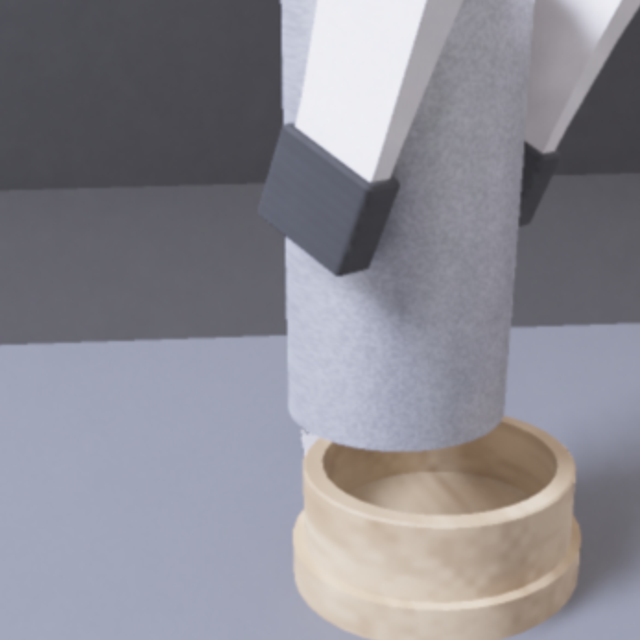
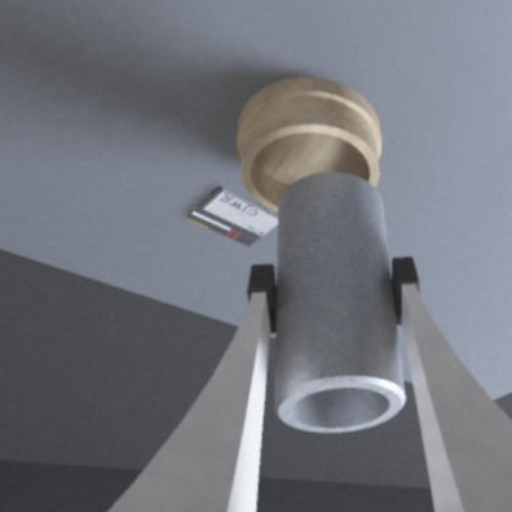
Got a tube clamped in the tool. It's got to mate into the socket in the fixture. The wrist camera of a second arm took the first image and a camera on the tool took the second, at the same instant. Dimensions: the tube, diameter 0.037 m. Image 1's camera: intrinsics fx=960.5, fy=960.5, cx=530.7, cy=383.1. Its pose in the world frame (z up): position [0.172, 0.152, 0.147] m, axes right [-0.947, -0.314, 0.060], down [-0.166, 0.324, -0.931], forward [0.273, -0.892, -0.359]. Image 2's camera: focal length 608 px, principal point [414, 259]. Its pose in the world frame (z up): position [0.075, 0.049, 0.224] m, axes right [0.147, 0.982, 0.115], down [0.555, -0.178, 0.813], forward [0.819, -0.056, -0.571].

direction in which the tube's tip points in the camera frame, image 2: [-0.12, -0.80, 0.59]
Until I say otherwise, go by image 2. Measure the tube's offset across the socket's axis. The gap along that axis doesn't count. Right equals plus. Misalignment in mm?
7 mm
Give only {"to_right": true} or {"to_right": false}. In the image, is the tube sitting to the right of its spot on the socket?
{"to_right": true}
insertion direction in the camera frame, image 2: [-0.11, -0.81, 0.57]
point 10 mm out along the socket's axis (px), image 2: [312, 197]
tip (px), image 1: [398, 404]
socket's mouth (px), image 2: [311, 176]
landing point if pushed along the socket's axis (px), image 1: [397, 463]
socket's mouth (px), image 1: [441, 458]
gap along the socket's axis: 11 mm
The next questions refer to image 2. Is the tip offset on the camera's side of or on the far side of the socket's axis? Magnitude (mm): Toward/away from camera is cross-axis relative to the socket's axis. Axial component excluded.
far side, 5 mm
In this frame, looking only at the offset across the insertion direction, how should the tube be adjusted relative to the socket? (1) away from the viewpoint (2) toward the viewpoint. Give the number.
2
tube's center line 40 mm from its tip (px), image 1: [404, 172]
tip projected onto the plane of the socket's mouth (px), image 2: [329, 185]
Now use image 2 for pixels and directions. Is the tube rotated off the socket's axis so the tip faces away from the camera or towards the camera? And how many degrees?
away, 1°
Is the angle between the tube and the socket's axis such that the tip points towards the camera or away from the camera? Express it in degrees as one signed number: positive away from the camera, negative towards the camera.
1
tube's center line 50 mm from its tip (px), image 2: [337, 330]
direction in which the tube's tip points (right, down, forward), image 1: [-0.08, 0.93, 0.37]
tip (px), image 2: [331, 208]
